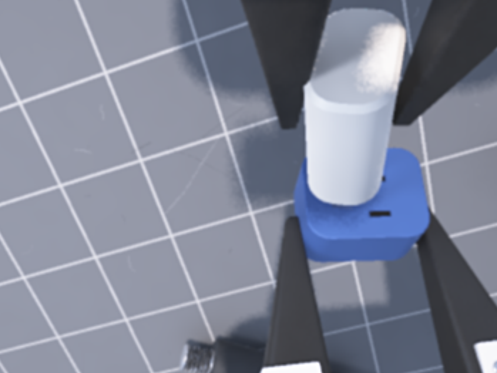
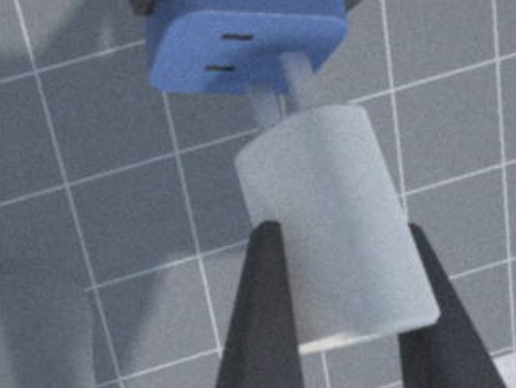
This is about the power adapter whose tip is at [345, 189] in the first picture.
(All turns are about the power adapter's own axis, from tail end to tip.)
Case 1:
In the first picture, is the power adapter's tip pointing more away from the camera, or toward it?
Away
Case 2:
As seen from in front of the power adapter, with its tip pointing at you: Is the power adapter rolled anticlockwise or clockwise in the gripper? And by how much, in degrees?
Anticlockwise, 15 deg
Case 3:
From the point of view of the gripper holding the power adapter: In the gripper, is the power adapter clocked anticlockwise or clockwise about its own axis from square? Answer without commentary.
Clockwise
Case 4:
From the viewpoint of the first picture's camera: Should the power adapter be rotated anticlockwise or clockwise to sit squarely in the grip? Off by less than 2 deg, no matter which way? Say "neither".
Anticlockwise
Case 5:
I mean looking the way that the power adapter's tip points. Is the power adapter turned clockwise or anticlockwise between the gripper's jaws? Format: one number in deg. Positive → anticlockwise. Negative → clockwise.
-15
